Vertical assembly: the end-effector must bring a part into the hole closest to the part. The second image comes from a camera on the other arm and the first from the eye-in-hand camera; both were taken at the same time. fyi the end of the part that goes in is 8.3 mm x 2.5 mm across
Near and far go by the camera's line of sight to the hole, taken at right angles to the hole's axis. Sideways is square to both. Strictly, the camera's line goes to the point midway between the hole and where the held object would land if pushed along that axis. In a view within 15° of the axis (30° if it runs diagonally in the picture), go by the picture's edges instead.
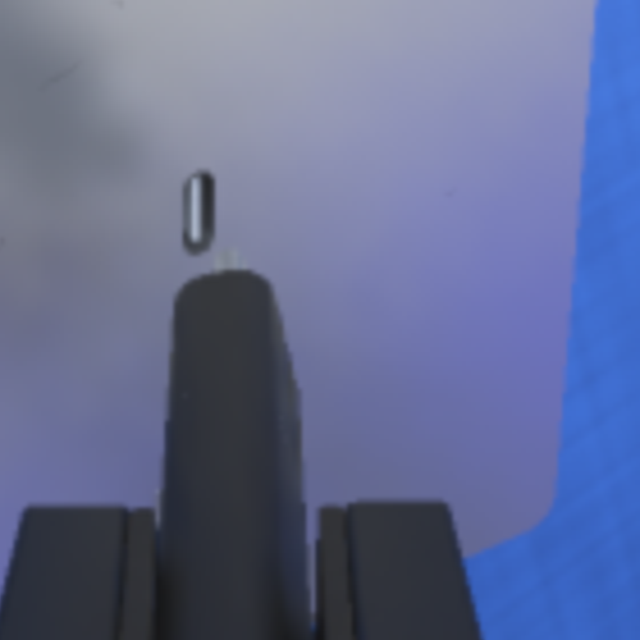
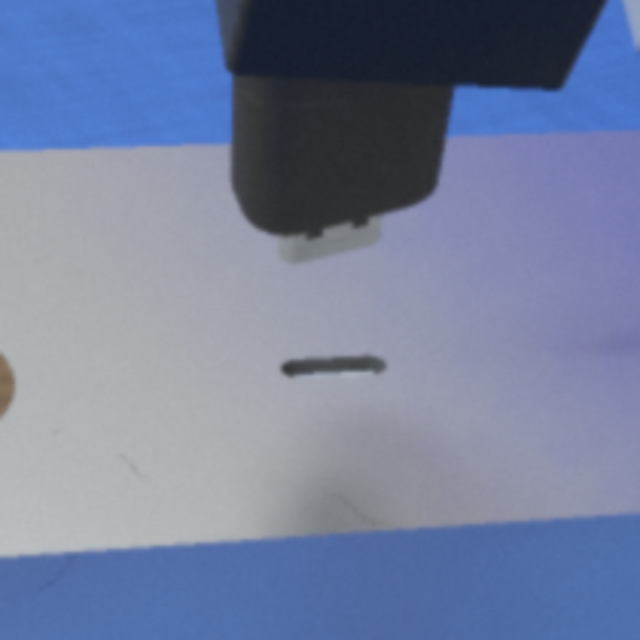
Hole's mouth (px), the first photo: [198, 213]
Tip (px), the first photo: [237, 289]
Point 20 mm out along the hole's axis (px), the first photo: [297, 359]
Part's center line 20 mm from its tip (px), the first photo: [236, 479]
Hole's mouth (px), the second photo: [334, 366]
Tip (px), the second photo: [329, 244]
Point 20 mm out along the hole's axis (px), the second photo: [342, 133]
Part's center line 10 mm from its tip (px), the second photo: [337, 154]
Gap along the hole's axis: 12 mm
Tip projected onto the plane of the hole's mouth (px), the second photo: [325, 377]
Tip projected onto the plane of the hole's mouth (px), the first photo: [183, 208]
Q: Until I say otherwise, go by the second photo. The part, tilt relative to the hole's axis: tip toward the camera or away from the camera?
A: Away
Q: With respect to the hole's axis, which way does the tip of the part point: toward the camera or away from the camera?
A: Away
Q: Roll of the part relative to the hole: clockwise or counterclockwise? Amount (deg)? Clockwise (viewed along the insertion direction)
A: Counterclockwise, 12°
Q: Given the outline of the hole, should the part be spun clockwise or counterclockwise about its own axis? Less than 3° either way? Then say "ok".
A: Clockwise
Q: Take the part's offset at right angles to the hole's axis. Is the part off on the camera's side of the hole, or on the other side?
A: the camera's side
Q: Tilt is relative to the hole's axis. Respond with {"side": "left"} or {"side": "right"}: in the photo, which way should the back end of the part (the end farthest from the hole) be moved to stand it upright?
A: {"side": "left"}
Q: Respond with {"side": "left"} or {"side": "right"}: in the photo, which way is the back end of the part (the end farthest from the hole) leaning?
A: {"side": "right"}
